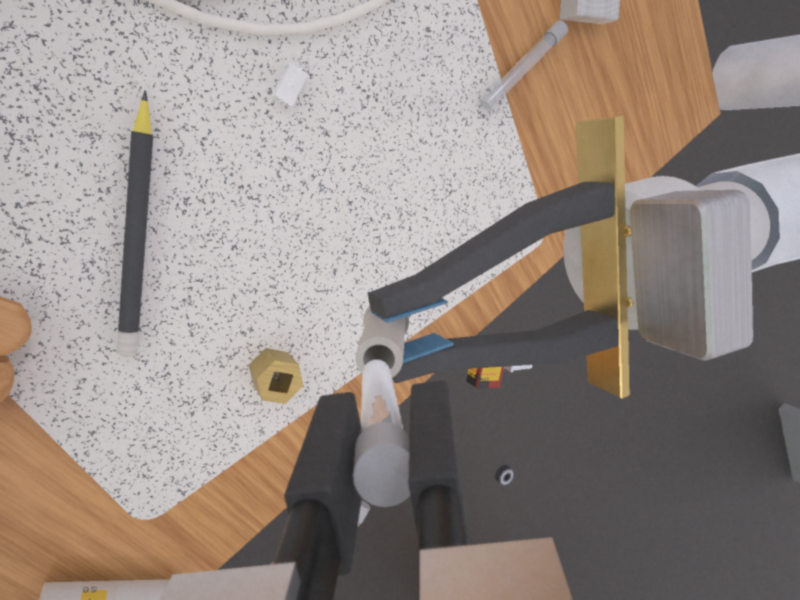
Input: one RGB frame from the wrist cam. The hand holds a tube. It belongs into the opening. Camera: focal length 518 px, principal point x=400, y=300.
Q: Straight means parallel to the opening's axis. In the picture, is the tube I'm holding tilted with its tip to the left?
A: Yes
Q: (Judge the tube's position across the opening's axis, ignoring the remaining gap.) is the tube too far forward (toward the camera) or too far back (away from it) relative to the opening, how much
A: too far back, 3 mm
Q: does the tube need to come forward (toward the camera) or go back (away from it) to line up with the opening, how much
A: forward, 3 mm
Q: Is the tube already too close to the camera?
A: No
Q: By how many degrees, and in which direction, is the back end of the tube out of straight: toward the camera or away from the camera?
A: 14°, toward the camera
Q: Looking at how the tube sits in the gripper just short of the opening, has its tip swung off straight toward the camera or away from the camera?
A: Its tip has swung 14° away from the camera.
